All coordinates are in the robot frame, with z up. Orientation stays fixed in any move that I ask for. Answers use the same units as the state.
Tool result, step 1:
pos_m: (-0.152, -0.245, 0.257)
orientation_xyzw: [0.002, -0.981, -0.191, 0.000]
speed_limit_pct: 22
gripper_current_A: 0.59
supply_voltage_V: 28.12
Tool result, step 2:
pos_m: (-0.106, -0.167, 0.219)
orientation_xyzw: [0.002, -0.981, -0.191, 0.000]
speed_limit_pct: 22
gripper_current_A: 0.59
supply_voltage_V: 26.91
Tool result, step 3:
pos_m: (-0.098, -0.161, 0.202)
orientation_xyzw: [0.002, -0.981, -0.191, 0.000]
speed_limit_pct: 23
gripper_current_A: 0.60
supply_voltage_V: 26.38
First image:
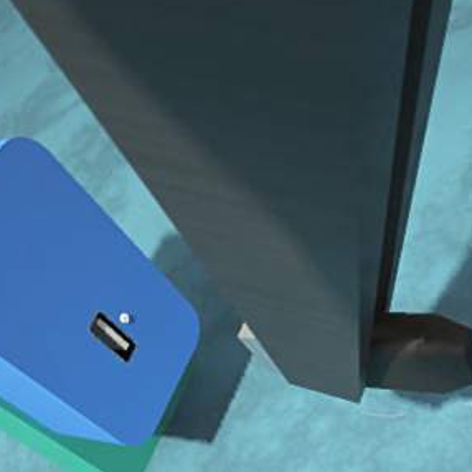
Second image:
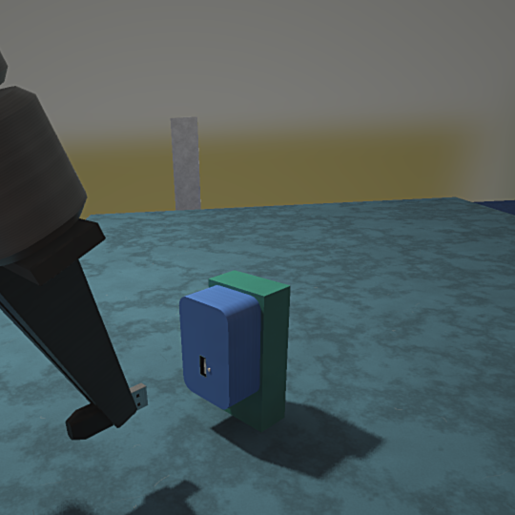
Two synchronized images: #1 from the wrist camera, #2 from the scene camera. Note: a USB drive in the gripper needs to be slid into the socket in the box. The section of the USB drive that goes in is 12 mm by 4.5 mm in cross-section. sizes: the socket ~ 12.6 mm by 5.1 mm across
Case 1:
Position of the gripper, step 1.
(-0.152, -0.245, 0.257)
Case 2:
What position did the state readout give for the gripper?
(-0.098, -0.161, 0.202)
